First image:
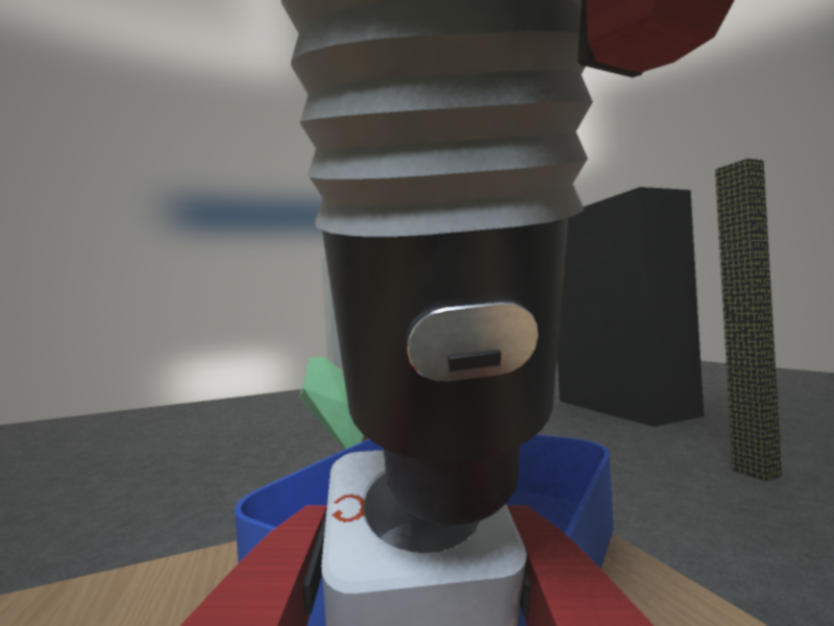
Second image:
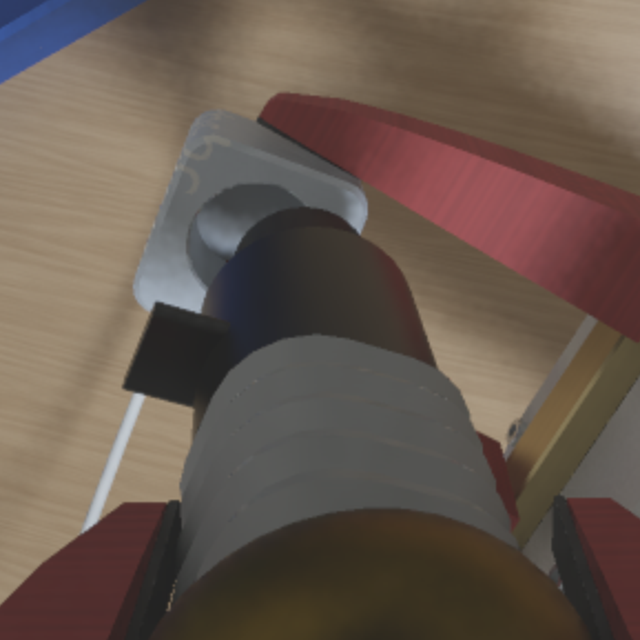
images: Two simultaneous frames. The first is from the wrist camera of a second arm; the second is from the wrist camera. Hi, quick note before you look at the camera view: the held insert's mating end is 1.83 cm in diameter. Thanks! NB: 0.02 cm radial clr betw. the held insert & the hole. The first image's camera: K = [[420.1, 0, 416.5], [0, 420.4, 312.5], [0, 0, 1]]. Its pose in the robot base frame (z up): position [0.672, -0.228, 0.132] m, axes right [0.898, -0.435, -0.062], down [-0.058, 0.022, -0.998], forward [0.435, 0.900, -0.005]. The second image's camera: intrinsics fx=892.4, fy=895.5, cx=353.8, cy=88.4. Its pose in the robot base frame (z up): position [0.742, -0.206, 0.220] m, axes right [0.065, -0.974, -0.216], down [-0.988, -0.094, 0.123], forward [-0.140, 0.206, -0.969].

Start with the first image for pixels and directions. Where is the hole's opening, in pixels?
(422, 500)
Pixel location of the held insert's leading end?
(451, 472)
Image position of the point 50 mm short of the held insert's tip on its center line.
(436, 65)
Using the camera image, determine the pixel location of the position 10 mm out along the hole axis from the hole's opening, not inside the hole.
(424, 447)
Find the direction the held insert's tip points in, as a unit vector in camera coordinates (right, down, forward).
[0.06, 0.92, 0.39]
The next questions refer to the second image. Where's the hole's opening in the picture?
(254, 246)
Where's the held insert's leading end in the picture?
(300, 266)
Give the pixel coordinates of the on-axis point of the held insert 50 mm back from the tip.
(343, 577)
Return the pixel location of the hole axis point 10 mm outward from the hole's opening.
(253, 275)
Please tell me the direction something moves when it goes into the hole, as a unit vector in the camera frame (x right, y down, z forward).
[-0.10, -0.21, 0.97]
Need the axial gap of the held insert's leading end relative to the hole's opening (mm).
10 mm
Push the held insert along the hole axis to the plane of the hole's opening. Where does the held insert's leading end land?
(297, 239)
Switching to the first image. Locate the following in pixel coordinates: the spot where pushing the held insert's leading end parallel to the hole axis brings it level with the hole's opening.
(448, 525)
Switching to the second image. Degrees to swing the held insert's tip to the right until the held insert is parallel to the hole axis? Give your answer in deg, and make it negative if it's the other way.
+2
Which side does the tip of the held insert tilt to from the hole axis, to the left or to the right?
Left
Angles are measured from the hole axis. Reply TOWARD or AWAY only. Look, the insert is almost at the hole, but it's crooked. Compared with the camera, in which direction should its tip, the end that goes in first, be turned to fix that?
AWAY
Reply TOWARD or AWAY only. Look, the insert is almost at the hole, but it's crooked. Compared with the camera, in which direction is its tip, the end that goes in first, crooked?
TOWARD
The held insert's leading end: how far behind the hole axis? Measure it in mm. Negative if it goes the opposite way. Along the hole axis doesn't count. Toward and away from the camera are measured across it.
-1
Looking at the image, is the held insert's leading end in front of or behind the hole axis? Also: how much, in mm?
In front, 1 mm
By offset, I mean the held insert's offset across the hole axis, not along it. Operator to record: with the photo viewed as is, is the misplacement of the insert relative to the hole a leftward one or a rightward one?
Rightward
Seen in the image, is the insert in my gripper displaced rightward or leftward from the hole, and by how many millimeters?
Rightward, 6 mm
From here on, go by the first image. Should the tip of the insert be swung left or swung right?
It should be swung left.
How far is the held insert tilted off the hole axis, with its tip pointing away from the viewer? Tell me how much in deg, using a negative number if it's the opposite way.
+5
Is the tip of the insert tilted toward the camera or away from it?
away
